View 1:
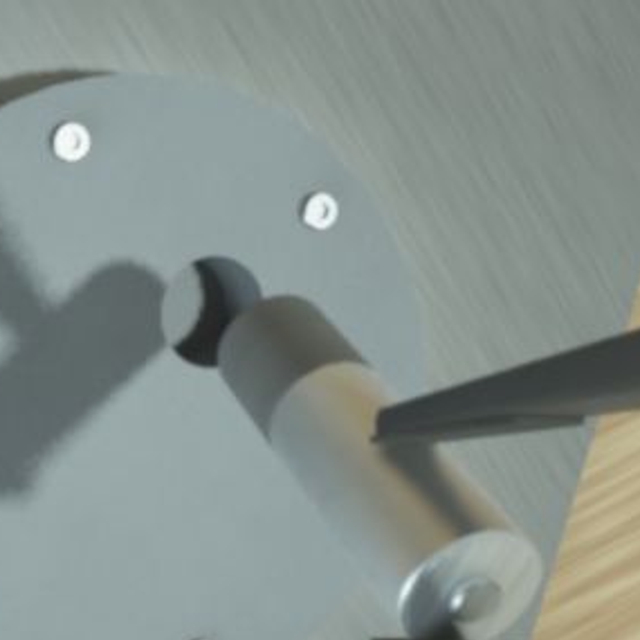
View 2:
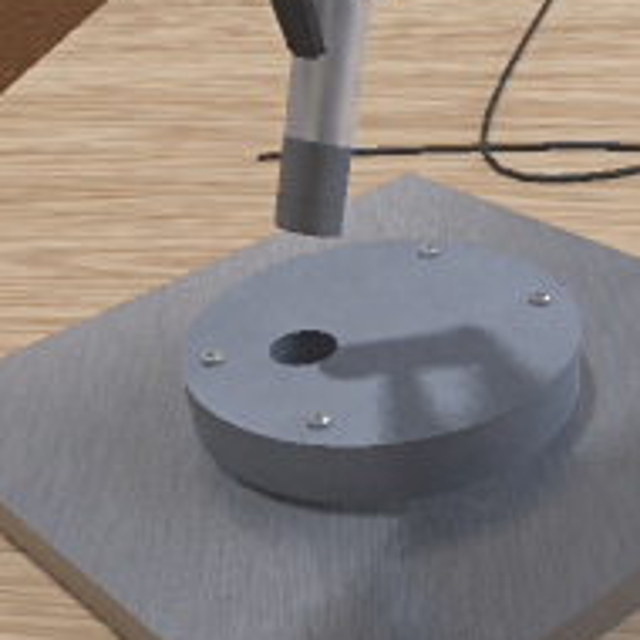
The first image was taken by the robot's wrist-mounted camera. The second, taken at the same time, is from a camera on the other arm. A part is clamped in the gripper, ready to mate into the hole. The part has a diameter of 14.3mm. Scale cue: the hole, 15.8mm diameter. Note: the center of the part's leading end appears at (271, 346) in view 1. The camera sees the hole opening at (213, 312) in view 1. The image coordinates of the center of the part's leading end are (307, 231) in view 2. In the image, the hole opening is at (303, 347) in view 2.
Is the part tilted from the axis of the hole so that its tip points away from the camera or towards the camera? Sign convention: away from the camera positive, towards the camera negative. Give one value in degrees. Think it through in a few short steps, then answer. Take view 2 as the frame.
If it were straight, the part would be seen about 66° from end-on
It's seen about 83° from end-on
Its tail end leans 83 - 66 = 17° away from the camera, so its tip points towards the camera
Answer: -17
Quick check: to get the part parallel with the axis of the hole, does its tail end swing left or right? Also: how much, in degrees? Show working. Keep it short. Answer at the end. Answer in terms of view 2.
Tip at (307, 231)
30 mm back along its center line: (326, 72)
If it were straight, that would be at (285, 79)
The difference has a component of 42.4 px right
At about 5.11 px/mm, that's 42.4 / 5.11 = 8.3 mm
Its tail end leans asin(8.3 / 30) = 16° that way, so its tip points left
Answer: 16° left
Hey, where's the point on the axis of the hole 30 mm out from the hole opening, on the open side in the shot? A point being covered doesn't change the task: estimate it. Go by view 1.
(314, 325)
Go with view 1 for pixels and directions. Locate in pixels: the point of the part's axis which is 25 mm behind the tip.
(358, 454)
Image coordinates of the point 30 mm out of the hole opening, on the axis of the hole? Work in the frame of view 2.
(283, 217)
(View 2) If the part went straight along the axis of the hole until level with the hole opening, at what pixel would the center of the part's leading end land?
(323, 346)
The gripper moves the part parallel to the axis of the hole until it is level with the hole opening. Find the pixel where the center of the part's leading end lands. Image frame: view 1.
(187, 332)
